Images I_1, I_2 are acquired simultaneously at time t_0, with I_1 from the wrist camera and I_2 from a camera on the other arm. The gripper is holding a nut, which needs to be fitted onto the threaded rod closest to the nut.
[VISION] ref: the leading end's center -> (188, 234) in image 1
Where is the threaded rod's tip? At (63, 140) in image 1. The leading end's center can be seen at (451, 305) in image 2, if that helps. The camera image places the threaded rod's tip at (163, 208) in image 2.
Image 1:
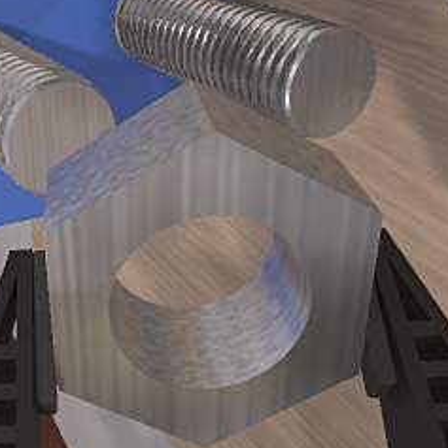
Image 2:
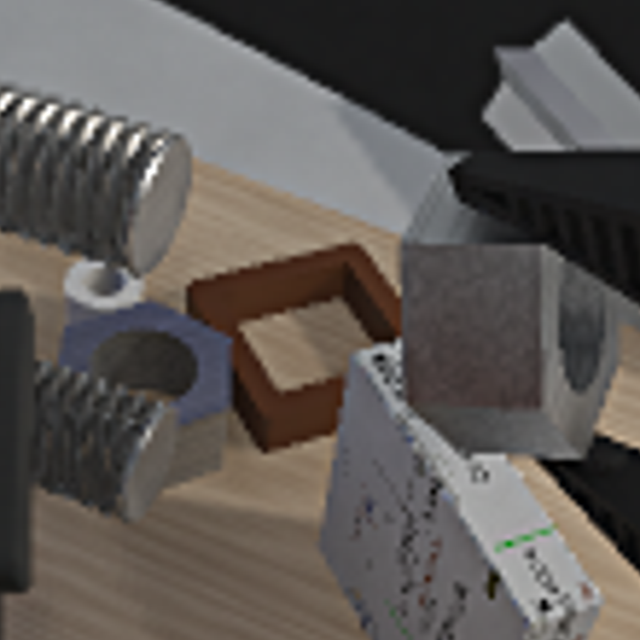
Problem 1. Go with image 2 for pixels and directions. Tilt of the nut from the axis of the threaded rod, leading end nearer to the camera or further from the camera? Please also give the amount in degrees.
further, 16 degrees
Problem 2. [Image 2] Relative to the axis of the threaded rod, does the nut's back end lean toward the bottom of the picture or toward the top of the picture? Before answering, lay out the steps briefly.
Leading end at (451, 305)
20 mm back along its center line: (580, 308)
If it were straight, that would be at (579, 349)
The difference has a component of 38.2 px toward the top of the picture
At about 6.9 px/mm, that's 38.2 / 6.9 = 5.5 mm
Its back end leans asin(5.5 / 20) = 16° that way, so its leading end points toward the bottom of the picture
=> up
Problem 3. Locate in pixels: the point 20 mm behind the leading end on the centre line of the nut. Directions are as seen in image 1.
(209, 306)
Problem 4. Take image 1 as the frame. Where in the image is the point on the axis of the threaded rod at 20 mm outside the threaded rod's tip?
(107, 174)
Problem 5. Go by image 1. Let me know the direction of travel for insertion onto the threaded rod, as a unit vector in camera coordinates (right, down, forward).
[-0.38, -0.46, 0.80]
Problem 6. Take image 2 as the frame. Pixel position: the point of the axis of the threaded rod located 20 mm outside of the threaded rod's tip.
(283, 247)
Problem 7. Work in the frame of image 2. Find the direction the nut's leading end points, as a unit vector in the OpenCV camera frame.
[-0.87, -0.05, 0.50]
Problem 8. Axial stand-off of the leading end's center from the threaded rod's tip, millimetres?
47.0 mm
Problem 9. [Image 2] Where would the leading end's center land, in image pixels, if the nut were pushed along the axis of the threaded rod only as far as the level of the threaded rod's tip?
(163, 209)
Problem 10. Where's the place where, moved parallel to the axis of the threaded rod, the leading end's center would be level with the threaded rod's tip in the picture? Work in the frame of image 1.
(63, 140)
